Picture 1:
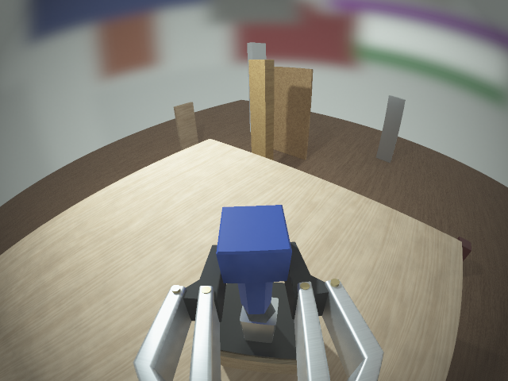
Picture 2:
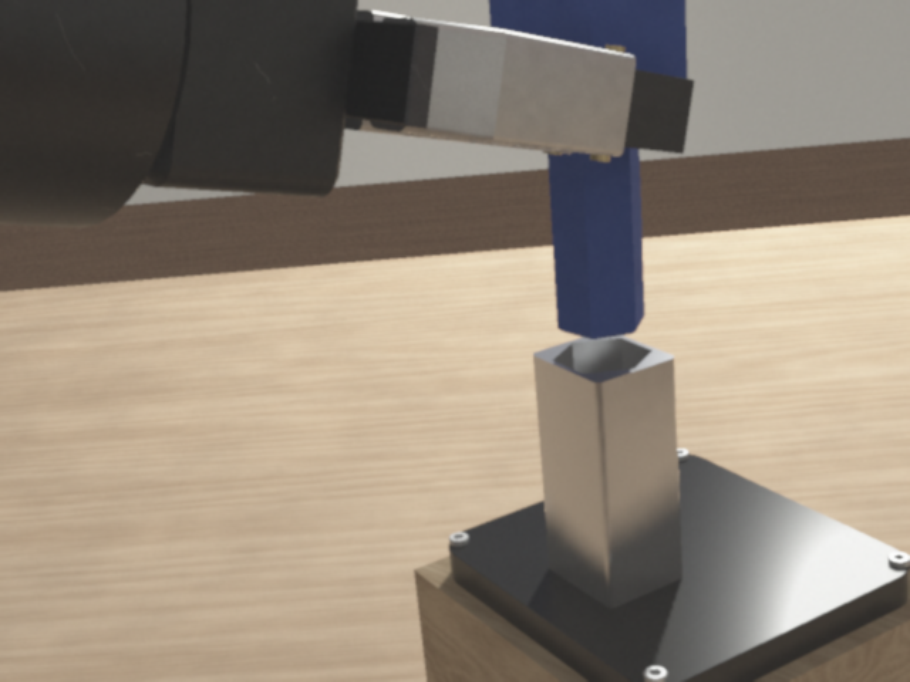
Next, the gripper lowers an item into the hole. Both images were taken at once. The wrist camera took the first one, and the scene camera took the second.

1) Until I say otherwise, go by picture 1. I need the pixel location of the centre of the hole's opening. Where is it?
[259, 309]
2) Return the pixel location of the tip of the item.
[256, 303]
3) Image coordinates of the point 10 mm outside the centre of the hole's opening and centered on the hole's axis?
[259, 305]
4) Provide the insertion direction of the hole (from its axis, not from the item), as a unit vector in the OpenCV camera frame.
[0.02, 0.81, 0.58]
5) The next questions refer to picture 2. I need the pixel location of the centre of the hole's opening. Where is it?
[602, 355]
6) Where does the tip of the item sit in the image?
[601, 325]
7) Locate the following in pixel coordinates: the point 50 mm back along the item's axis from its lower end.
[593, 148]
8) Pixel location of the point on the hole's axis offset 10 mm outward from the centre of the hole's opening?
[600, 321]
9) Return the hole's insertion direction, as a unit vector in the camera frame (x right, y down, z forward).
[0.09, 0.93, 0.35]
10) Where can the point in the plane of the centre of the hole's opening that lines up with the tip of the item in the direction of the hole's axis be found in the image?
[602, 349]
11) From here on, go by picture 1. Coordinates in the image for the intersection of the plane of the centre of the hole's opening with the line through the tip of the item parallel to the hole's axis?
[256, 306]
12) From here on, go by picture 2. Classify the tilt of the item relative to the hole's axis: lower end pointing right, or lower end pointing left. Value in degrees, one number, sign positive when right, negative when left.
-1
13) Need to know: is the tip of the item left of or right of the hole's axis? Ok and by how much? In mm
Right, 0.3 mm
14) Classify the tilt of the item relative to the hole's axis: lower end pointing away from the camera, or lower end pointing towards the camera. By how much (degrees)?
Towards, 1°
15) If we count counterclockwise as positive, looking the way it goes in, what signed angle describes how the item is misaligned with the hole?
10°
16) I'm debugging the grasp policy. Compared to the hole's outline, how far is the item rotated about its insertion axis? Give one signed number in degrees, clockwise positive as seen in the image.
-10°
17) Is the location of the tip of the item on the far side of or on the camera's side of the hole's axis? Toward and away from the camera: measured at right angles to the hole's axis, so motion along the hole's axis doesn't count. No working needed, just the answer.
Far side
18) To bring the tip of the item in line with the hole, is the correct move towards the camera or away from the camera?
Towards
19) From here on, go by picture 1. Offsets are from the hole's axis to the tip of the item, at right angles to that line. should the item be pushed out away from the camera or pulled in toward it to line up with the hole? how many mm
pulled in toward the camera, 3.4 mm
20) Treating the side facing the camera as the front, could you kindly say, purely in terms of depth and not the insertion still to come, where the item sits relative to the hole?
Behind it
